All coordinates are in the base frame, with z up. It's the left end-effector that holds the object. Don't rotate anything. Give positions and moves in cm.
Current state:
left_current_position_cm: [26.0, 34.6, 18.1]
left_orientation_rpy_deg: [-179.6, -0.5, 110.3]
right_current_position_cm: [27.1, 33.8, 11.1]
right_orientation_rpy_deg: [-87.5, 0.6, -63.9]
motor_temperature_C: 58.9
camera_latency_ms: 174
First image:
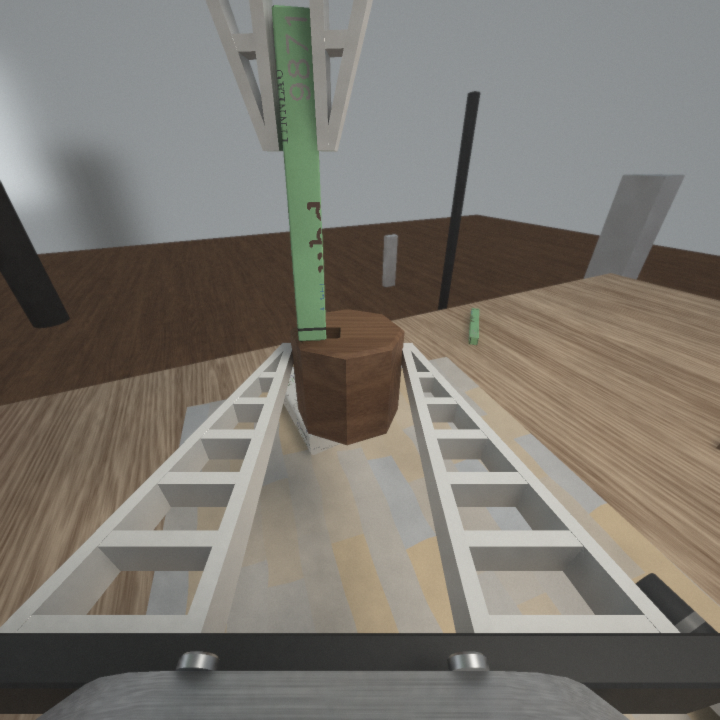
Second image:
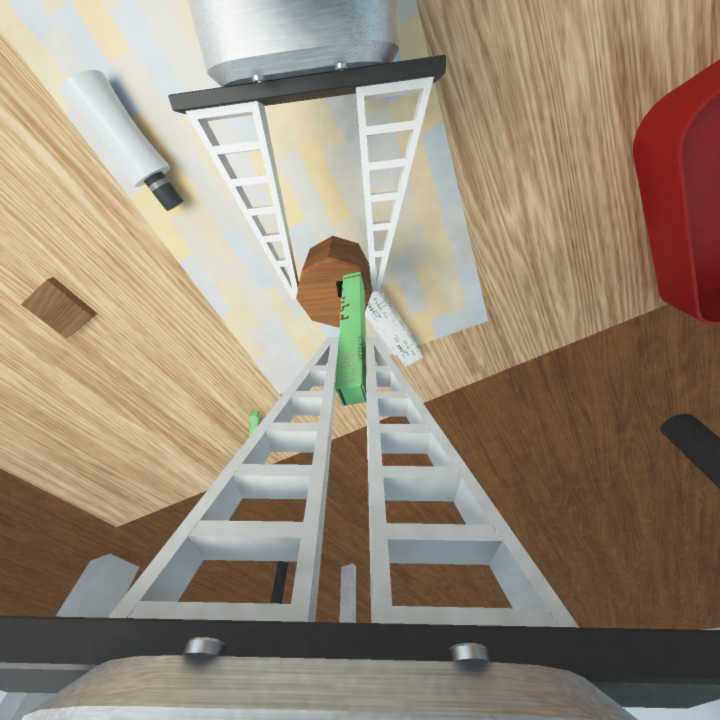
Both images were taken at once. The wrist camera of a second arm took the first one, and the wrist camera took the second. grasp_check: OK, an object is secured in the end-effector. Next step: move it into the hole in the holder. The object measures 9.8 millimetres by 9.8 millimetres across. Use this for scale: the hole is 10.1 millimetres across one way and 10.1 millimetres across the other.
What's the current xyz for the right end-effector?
[27.1, 33.8, 11.1]

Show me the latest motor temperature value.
58.9 C

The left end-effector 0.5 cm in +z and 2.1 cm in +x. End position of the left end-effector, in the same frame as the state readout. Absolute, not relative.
[28.1, 34.6, 18.6]
